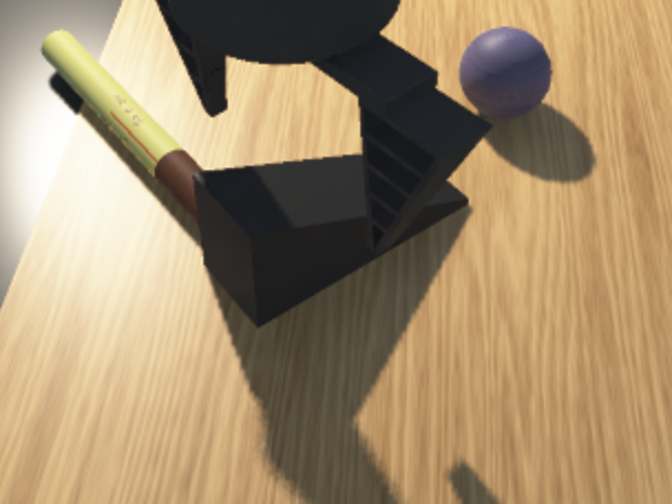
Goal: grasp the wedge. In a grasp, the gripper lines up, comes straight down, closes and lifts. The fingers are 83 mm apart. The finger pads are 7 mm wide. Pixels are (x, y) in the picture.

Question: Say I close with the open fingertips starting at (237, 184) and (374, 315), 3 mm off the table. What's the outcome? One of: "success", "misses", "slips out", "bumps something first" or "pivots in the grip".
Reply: success
